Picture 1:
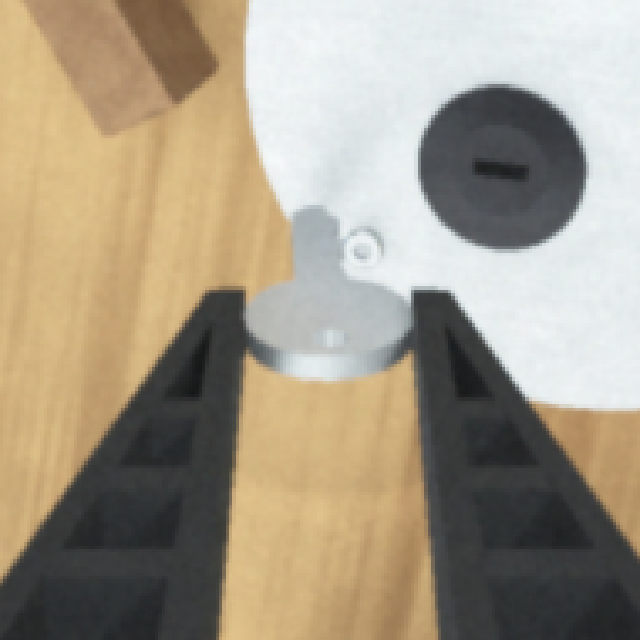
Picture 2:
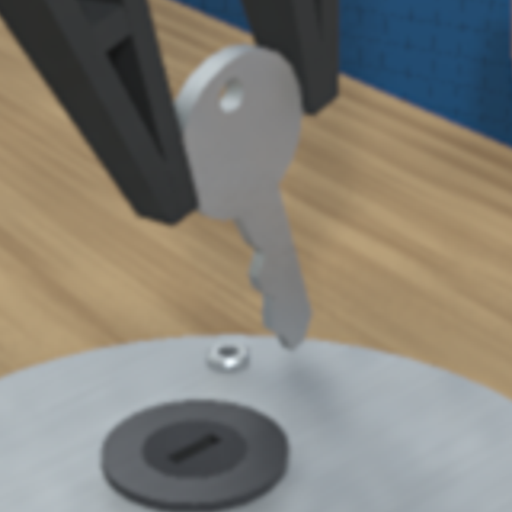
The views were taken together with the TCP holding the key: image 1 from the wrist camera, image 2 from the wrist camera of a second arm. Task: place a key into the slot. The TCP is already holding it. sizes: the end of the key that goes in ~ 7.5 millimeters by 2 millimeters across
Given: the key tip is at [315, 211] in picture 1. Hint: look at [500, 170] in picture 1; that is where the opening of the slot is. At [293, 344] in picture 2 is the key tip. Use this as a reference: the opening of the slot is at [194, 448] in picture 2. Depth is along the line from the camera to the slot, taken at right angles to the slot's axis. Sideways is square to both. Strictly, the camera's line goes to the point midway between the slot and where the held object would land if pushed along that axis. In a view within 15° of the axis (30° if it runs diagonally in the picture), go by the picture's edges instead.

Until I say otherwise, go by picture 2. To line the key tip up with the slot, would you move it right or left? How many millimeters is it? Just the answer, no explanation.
13.1 mm left

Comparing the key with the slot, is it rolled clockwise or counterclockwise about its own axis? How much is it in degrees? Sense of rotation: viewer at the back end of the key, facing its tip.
3° counterclockwise

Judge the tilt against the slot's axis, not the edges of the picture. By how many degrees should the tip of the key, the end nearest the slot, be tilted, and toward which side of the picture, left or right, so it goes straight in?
13° to the left

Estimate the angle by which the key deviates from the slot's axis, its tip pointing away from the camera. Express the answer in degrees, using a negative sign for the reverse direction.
11

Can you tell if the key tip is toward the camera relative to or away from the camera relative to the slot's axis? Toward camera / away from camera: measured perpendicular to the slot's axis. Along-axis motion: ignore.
Away

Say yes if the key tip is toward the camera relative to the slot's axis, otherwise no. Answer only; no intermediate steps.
No
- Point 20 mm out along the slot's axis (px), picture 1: [482, 222]
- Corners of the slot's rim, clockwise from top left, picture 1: [473, 159], [528, 165], [527, 181], [472, 174]
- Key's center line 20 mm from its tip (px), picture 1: [322, 270]
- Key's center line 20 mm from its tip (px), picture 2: [261, 231]
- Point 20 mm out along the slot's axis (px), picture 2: [190, 310]
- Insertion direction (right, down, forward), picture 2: [0.11, 0.79, 0.60]
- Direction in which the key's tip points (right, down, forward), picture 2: [0.35, 0.64, 0.68]
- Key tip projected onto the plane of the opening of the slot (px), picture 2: [293, 347]
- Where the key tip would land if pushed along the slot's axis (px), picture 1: [316, 210]
